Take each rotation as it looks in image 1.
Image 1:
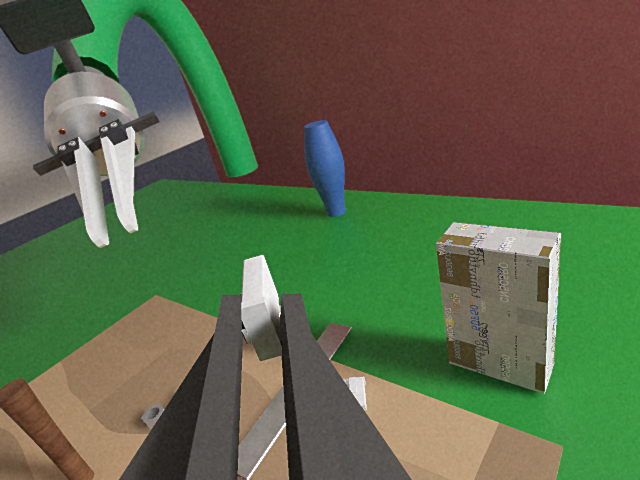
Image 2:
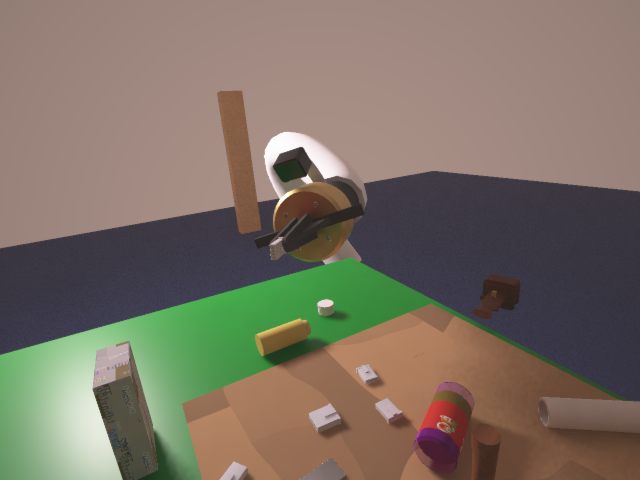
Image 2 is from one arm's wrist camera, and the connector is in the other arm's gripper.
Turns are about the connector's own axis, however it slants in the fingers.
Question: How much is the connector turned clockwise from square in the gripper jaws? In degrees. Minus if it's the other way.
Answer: -18
